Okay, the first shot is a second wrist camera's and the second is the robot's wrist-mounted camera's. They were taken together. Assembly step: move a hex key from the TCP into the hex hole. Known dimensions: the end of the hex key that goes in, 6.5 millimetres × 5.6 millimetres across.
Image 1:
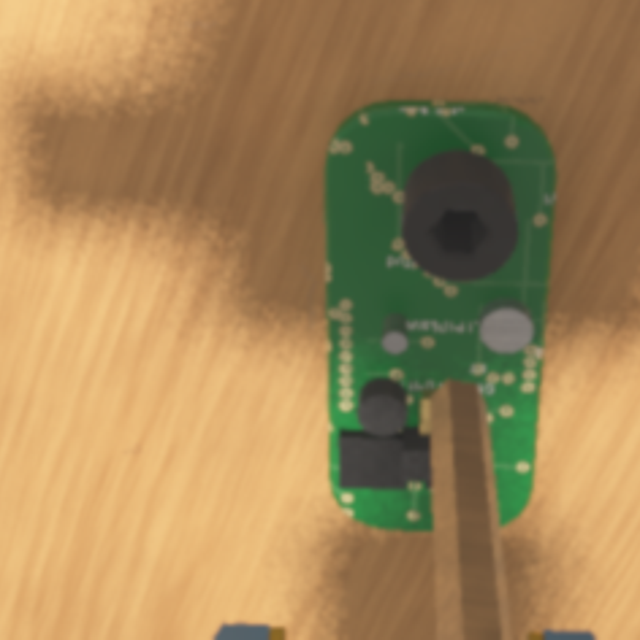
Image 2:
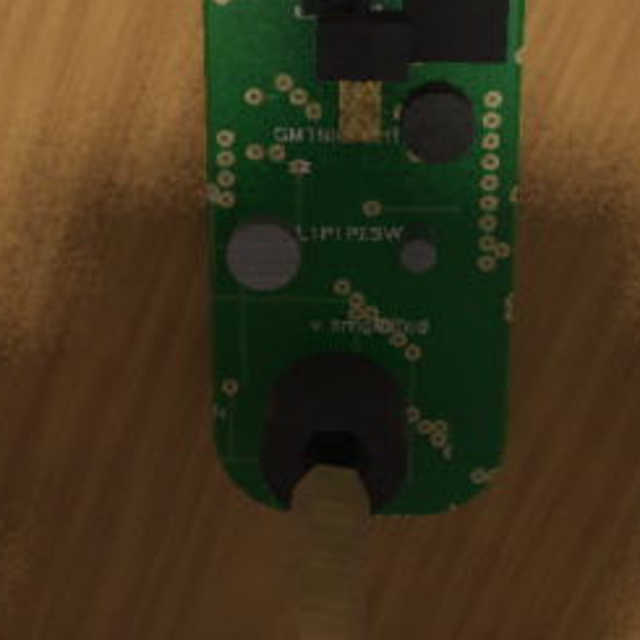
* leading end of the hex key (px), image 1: [458, 399]
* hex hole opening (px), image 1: [460, 234]
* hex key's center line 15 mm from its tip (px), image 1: [465, 502]
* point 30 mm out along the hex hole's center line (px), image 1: [470, 399]
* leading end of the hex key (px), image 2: [331, 492]
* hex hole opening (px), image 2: [333, 462]
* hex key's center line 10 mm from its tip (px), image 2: [324, 575]
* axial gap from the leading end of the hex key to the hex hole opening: 19 mm
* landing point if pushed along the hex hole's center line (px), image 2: [339, 374]
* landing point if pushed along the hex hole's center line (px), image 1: [453, 299]
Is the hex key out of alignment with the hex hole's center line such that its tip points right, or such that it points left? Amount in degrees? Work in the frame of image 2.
0.6° right
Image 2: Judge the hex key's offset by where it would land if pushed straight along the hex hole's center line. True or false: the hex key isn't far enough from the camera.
True
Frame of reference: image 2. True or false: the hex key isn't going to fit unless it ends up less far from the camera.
False
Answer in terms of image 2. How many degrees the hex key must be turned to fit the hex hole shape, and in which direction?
8.5° counterclockwise
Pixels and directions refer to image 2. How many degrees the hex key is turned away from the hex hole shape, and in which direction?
8.5° clockwise
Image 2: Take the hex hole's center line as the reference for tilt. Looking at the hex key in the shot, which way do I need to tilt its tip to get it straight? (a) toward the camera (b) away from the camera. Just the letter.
b
